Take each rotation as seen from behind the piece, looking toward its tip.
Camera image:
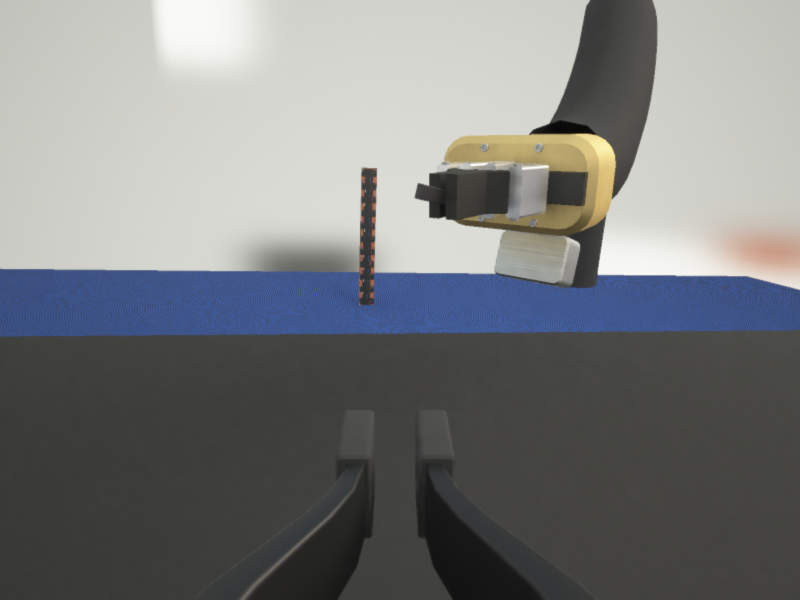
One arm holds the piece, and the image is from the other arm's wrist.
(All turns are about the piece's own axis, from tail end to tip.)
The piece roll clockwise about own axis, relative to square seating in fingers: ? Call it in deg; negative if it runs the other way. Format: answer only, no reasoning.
-7
